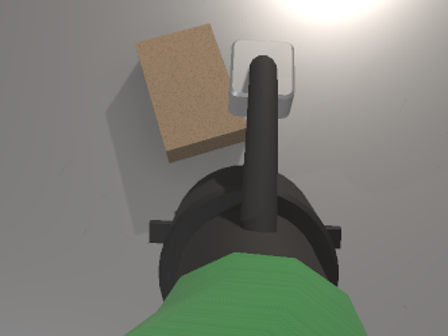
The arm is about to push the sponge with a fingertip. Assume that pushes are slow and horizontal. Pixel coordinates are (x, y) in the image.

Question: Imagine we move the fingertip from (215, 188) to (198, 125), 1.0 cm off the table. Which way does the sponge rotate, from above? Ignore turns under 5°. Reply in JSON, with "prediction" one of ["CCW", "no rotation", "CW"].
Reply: {"prediction": "no rotation"}
